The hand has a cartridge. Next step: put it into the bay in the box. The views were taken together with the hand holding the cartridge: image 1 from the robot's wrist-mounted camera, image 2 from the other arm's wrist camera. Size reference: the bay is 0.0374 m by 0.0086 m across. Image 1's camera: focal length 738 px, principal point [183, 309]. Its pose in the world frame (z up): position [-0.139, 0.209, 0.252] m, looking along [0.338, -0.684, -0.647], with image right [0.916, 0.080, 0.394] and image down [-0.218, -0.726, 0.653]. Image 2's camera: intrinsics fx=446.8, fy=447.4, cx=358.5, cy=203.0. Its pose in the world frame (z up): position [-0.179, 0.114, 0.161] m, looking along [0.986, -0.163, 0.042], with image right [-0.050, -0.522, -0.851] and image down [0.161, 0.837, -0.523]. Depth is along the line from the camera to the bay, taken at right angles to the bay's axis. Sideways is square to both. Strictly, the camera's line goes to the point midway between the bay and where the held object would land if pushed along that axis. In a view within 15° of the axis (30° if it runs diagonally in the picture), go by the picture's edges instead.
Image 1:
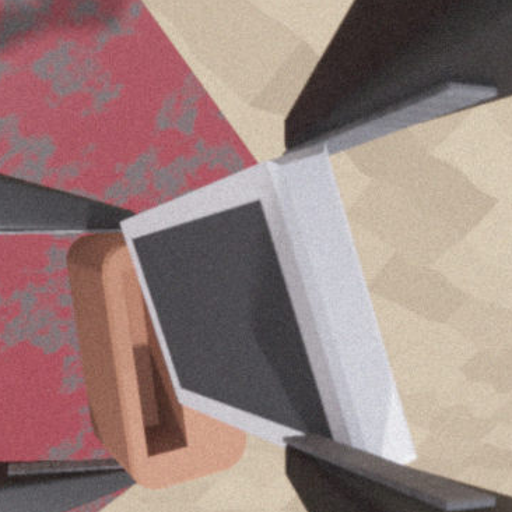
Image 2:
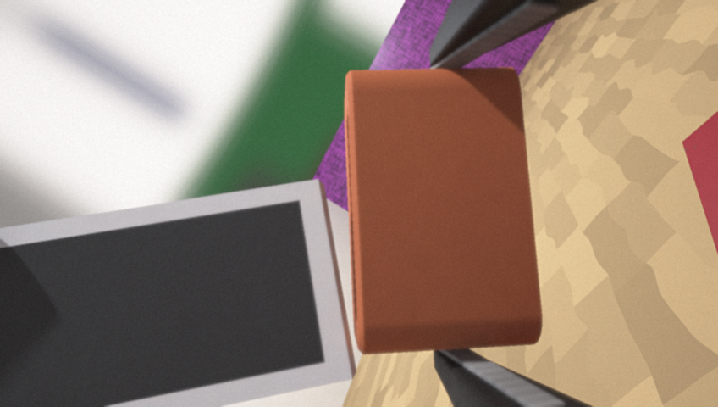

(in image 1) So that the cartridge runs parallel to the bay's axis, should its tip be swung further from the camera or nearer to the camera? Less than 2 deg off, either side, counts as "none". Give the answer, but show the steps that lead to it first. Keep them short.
Tip at [165, 307]
50 mm back along its center line: [282, 312]
If it were straight, that would be at [303, 358]
The difference has a component of 36.2 px nearer to the camera
At about 6.86 px/mm, that's 36.2 / 6.86 = 5.3 mm
Its back end leans asin(5.3 / 50) = 6° that way, so its tip points further from the camera
Final answer: nearer
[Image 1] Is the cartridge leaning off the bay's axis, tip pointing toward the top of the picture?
no
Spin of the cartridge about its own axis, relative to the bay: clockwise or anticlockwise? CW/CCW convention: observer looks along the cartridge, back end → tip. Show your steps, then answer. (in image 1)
Across its tip, its midline runs from [137, 222] to [192, 390]
Matched to the bay, that would run from [150, 219] to [180, 394]
So it's rolled about 9° anticlockwise
Final answer: anticlockwise
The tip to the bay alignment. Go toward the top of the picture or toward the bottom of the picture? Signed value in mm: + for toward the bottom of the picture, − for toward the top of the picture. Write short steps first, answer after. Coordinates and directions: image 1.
Tip at [165, 307], bay at [155, 362]
Gap along the axis ≈ 2.7 mm
Pushed straight in, it lands at [160, 306]
Its miss has a component of 52.7 px toward the top of the picture
Scale that way ≈ 5.17 px/mm
Offset = 52.7 / 5.17 = 10.2 mm
Final answer: +10.2
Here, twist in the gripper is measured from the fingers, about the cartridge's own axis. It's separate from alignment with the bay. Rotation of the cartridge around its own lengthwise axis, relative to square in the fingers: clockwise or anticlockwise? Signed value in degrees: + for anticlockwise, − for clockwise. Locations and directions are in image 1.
+19
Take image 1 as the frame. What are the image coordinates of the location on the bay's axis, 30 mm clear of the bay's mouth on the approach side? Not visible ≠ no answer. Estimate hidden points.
[220, 399]
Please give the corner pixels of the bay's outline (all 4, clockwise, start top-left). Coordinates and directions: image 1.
[121, 271], [164, 263], [188, 446], [147, 457]
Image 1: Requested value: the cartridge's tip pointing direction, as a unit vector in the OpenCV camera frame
[-0.31, -0.01, 0.95]
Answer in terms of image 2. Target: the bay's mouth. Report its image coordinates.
[351, 215]
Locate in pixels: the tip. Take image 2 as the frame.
[339, 274]
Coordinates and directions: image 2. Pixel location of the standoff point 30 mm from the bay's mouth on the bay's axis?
[183, 222]
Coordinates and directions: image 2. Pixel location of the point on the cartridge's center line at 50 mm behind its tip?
[53, 326]
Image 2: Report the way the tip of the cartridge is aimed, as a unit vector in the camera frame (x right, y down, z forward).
[0.98, -0.16, 0.11]
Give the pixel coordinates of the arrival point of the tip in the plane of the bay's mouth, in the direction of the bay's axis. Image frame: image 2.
[353, 274]
